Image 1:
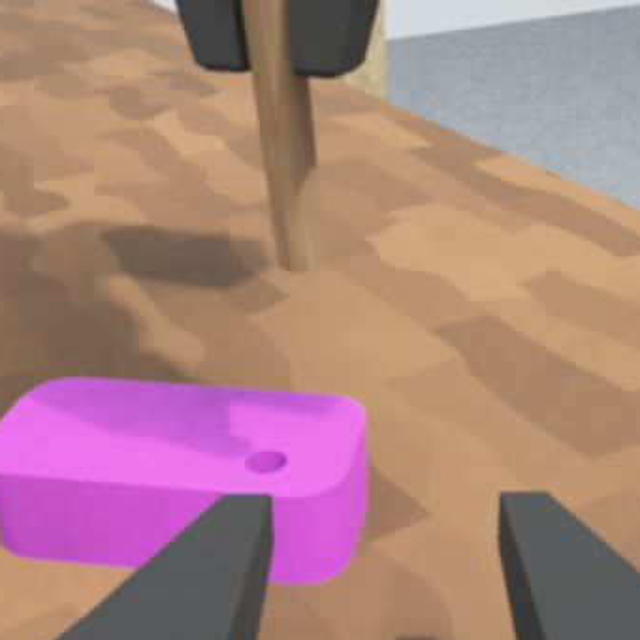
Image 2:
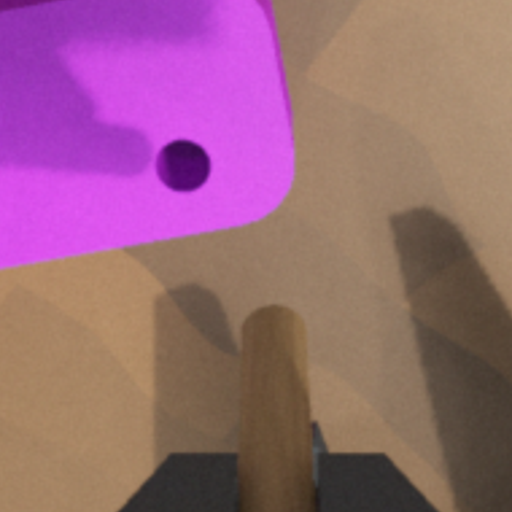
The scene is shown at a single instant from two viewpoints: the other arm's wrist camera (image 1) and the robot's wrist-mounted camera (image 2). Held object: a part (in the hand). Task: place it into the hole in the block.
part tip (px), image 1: (302, 260)
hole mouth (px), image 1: (266, 461)
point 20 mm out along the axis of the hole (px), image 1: (255, 354)
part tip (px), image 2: (273, 333)
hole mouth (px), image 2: (183, 166)
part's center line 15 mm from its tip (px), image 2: (275, 420)
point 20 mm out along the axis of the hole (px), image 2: (173, 225)
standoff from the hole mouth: 38.5 mm
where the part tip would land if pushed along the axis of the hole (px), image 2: (272, 199)
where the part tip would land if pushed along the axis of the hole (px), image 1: (318, 489)

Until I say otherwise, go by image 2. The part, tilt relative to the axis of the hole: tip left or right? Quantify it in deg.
left, 1 degree

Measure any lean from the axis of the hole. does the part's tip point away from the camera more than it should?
no

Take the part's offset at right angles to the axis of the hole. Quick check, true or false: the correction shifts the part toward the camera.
True

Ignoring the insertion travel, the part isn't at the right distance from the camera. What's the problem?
It's too far from the camera.

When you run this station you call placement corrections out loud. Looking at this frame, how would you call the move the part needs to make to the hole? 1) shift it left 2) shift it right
1
